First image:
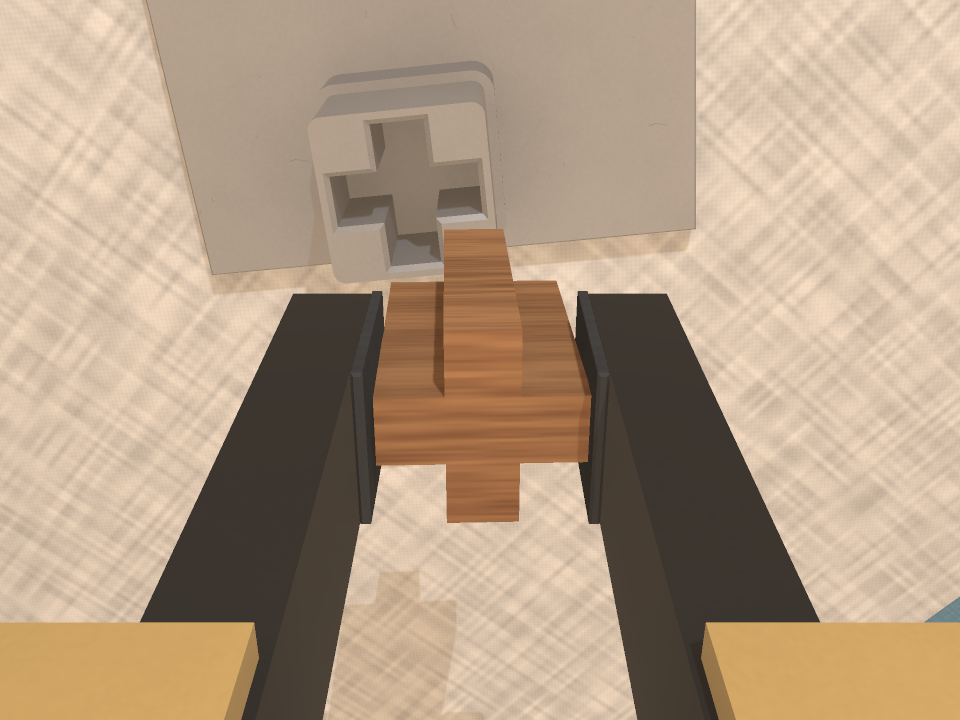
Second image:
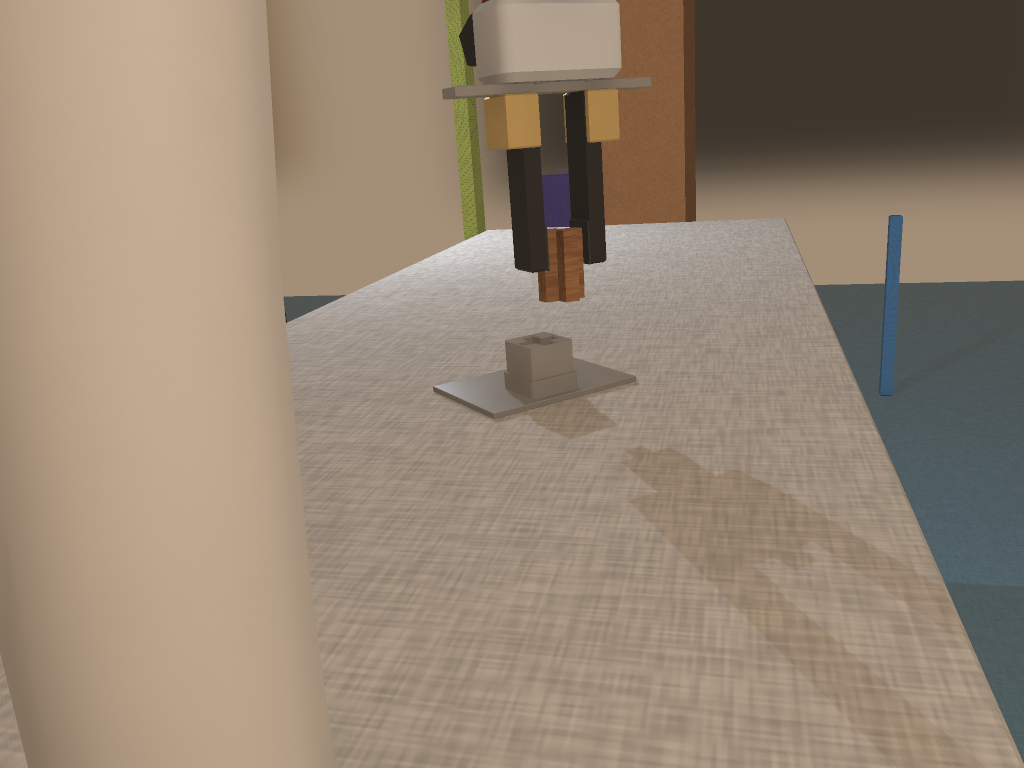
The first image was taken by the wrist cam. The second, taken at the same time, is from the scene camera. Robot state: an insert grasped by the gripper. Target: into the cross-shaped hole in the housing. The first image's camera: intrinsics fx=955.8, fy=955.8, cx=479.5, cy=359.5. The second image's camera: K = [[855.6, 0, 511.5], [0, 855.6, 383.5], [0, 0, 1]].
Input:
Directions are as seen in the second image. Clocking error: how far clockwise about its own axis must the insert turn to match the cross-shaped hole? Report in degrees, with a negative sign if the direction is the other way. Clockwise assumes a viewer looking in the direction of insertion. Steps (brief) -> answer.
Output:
Across its tip, its midline runs from x=542, y=301 to x=580, y=296
Matched to the cross-shaped hole, that would run from x=544, y=302 to x=579, y=296
So it's rolled about 6° clockwise
Answer: -6
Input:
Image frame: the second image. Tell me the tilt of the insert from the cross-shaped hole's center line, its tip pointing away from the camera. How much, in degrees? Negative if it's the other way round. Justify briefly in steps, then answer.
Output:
If it were straight, the insert would be seen about 79° from end-on
It's seen about 82° from end-on
Its back end leans 82 - 79 = 3° away from the camera, so its tip points toward the camera
Answer: -3
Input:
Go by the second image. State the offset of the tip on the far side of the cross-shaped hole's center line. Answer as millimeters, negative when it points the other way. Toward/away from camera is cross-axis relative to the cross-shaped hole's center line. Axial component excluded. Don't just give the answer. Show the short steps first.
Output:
The second image: tip at x=562, y=299, cross-shaped hole at x=538, y=339
The first image: tip at x=474, y=308, cross-shaped hole at x=406, y=196
Let g be the gap along the axis, d the offset away from the second image's camera, and s the offset to the right in the second image
s ≈ 16.9 mm
In the second image it looks 24.8 mm out along the axis: 0.97 g + 0.24 d = 24.8
In the first image it looks 15.5 mm out along the axis: 0.3 g - 0.93 d + 0.23 s = 15.5
Solving: g = 26.5 mm, d = -3.9 mm
Answer: -3.9
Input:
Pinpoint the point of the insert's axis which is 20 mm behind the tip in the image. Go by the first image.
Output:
x=477, y=355
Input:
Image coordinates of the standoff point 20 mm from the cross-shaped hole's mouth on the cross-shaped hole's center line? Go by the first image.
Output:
x=398, y=231
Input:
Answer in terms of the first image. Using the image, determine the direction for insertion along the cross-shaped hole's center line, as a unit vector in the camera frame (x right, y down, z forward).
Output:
[0.00, -0.45, 0.89]
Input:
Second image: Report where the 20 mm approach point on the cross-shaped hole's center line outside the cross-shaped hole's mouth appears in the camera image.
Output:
x=536, y=309
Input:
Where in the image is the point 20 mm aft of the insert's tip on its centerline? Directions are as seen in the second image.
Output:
x=560, y=267
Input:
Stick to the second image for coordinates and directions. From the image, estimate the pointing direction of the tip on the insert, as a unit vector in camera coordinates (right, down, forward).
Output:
[0.06, 0.97, 0.23]
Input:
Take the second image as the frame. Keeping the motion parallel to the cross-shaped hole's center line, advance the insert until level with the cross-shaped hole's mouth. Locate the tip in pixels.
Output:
x=564, y=339
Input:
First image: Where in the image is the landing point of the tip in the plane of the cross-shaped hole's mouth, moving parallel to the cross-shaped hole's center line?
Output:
x=474, y=253
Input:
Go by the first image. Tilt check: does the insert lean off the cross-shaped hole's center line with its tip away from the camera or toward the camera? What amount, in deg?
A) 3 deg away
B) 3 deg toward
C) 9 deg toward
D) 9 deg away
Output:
A
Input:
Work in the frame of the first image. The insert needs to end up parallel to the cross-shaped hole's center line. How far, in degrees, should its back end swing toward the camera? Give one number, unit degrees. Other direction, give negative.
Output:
-3
